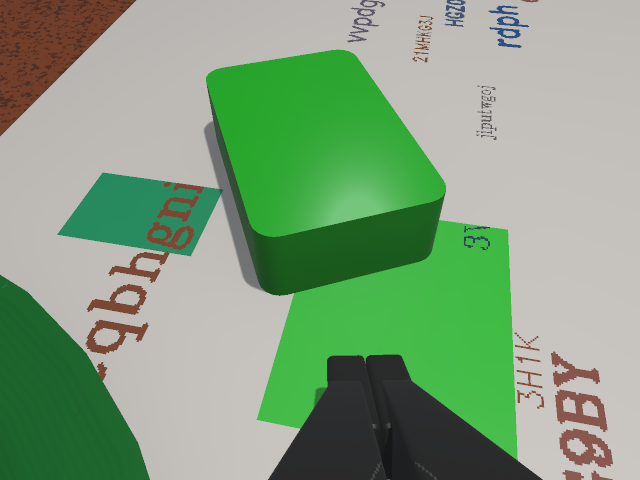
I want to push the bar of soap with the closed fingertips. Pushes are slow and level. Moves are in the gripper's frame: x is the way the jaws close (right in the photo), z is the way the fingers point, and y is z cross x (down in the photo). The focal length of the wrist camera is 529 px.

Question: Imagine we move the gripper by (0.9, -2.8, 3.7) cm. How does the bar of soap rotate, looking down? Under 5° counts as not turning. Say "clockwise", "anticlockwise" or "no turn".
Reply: anticlockwise

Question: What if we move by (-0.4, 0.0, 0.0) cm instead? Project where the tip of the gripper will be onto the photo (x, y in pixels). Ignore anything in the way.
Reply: (344, 376)

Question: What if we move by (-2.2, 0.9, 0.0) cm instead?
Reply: (259, 418)

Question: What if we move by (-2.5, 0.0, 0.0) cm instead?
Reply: (244, 378)
